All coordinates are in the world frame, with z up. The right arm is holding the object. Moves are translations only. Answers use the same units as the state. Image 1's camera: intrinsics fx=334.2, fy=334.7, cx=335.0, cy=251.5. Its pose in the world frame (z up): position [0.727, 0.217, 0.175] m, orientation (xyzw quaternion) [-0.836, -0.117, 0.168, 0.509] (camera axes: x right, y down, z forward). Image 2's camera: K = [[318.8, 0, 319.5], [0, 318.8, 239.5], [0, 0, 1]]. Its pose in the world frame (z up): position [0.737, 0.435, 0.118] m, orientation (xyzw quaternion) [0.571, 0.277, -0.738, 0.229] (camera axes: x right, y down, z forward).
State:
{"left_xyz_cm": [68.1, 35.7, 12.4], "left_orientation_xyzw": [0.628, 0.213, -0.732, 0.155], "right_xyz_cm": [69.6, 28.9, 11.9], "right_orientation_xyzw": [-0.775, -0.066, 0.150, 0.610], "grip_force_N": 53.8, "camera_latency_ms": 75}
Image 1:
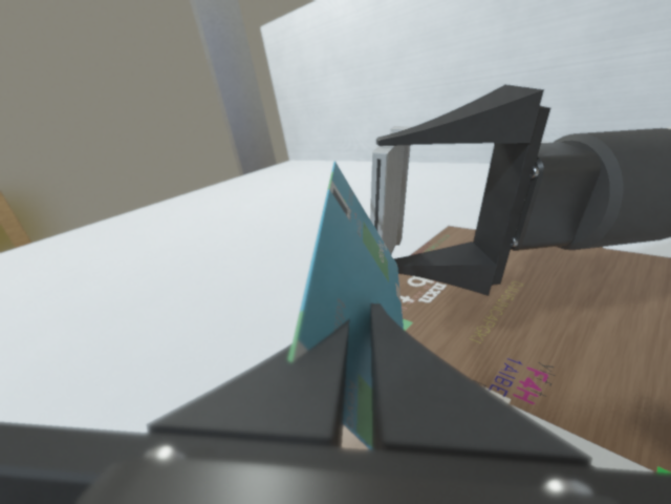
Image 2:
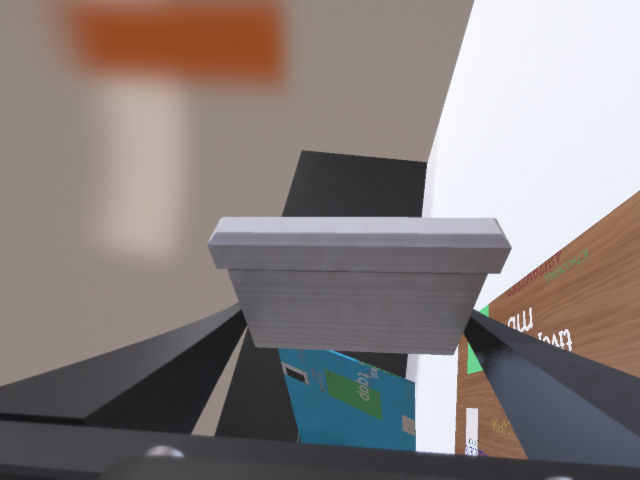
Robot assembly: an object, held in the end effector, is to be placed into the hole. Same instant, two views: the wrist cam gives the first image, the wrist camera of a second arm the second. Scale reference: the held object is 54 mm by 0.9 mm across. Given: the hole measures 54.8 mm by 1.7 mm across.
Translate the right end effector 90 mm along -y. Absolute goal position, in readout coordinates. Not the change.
[69.6, 19.9, 11.9]
